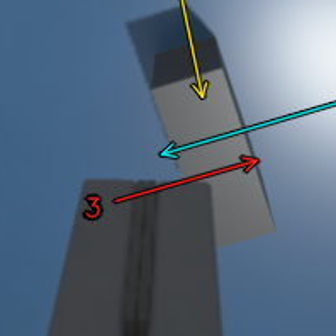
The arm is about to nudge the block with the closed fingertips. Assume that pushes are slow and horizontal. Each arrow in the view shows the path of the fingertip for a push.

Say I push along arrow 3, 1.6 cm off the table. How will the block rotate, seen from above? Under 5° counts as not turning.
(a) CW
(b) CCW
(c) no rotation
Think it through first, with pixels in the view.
The push goes from (115, 201) to (256, 160).
In the view, it goes mostly right.
The center of mass is at (212, 138).
The push's line passes below the center of mass.
Pushing right, below the center of mass, turns it counterclockwise.
Answer: b
